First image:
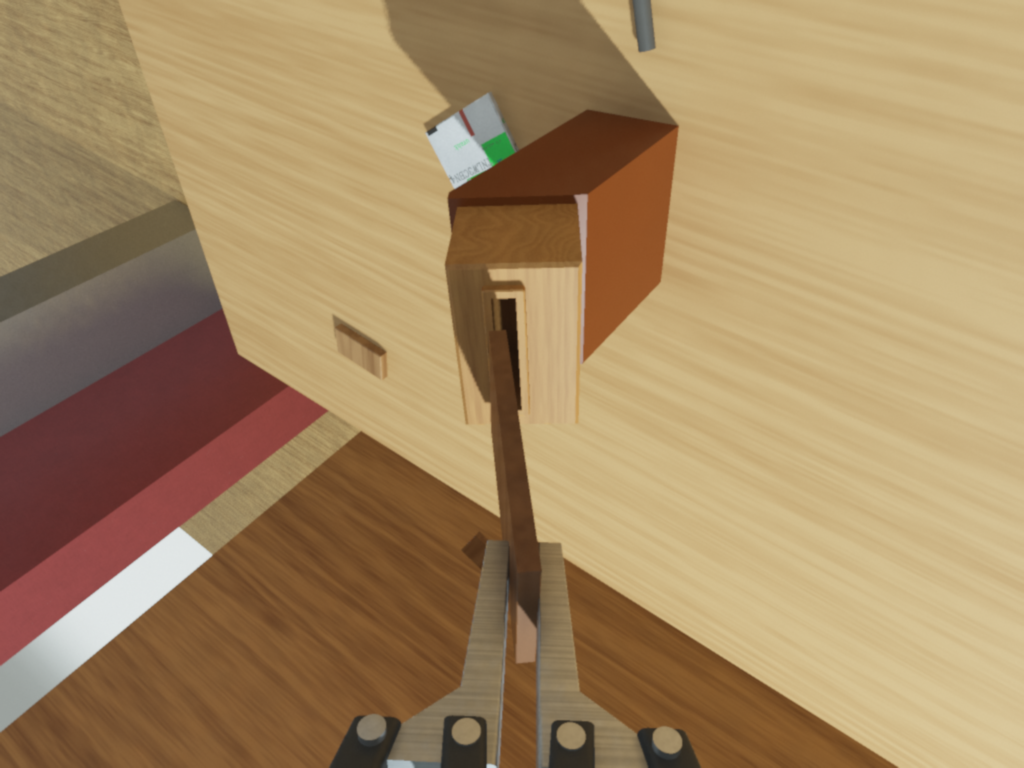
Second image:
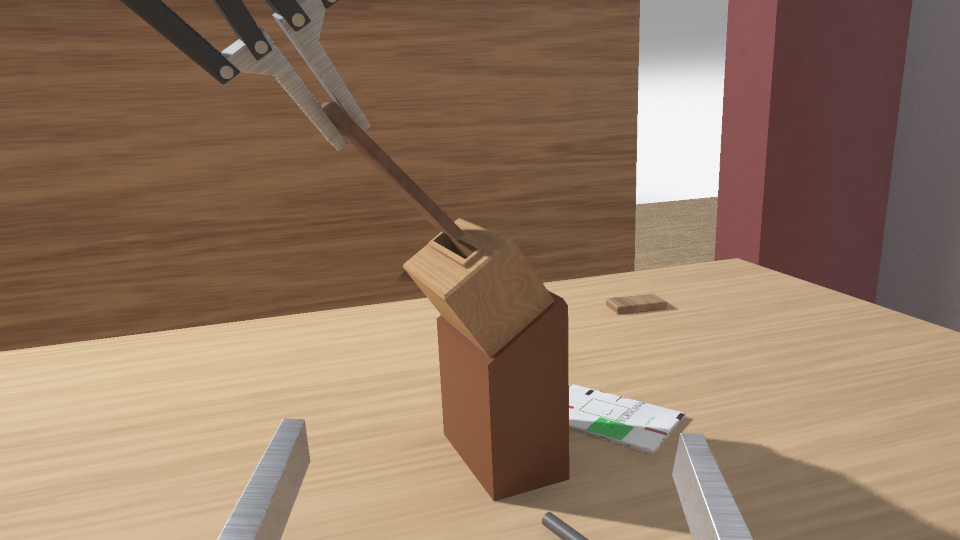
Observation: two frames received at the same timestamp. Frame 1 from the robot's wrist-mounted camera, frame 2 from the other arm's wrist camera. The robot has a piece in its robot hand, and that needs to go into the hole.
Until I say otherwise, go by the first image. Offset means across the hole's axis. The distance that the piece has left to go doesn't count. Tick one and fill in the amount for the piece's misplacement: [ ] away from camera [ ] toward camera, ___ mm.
Away from camera, 5 mm
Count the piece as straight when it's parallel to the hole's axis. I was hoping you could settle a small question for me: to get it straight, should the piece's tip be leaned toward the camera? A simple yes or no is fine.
No
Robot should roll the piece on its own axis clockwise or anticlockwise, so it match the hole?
anticlockwise
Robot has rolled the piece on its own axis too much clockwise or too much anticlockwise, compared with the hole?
clockwise
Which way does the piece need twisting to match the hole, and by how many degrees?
Counterclockwise, 3.1°
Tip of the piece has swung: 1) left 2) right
1
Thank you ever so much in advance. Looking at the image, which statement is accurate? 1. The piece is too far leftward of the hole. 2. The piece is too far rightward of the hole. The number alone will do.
1
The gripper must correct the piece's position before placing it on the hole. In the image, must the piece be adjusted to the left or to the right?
To the right
